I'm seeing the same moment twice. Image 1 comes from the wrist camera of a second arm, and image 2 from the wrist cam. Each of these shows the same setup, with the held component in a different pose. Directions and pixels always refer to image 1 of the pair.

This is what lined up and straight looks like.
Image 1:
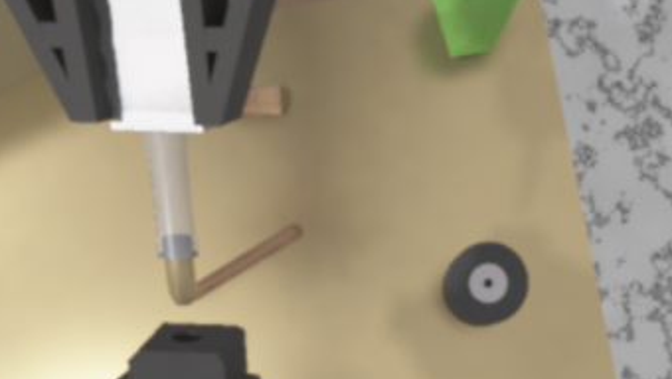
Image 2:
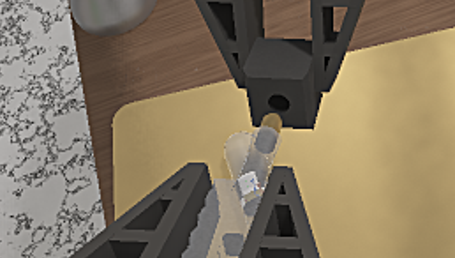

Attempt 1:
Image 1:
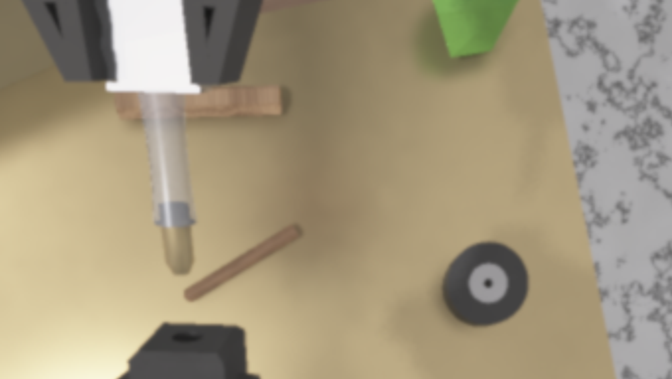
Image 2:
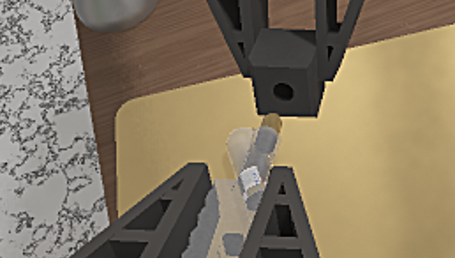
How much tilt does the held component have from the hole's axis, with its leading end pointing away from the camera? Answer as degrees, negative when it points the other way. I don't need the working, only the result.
0

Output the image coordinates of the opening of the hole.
[187, 336]

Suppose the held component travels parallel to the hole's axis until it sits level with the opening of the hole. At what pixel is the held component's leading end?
[188, 336]

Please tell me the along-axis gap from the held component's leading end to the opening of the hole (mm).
11.7 mm

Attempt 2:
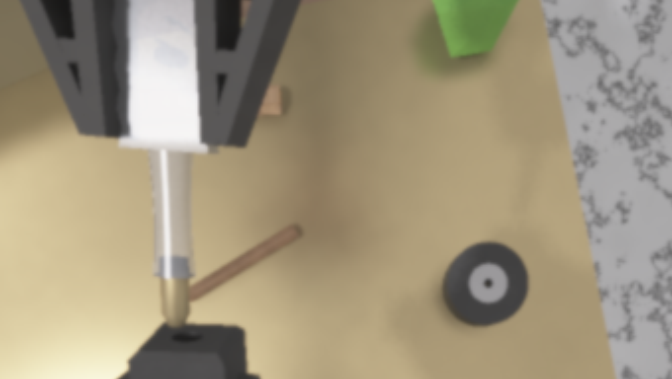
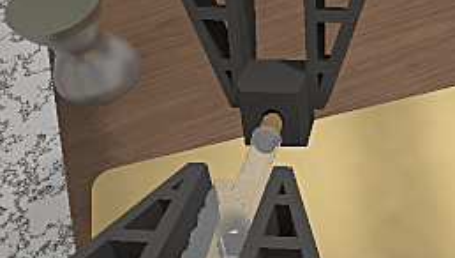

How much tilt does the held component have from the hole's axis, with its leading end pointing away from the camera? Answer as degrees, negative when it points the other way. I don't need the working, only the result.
-7

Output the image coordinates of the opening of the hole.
[187, 336]

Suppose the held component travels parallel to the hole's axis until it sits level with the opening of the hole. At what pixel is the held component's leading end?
[178, 340]

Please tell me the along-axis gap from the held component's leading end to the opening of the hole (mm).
3.0 mm
